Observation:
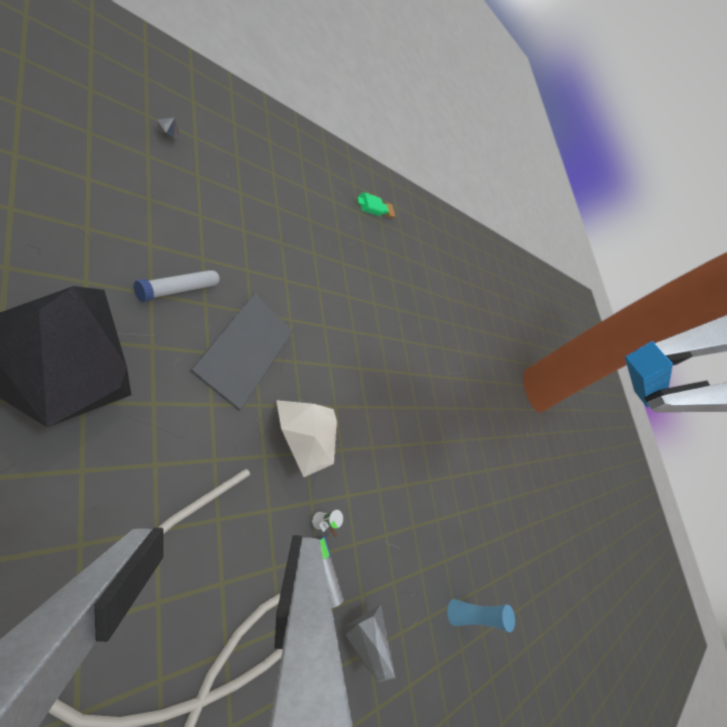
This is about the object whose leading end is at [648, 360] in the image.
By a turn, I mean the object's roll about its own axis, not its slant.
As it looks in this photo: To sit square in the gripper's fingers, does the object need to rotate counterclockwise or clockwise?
clockwise
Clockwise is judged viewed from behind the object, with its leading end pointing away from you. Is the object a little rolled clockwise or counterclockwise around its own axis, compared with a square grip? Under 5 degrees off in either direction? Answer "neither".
clockwise
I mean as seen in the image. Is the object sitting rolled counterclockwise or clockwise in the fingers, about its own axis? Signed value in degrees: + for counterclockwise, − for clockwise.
10
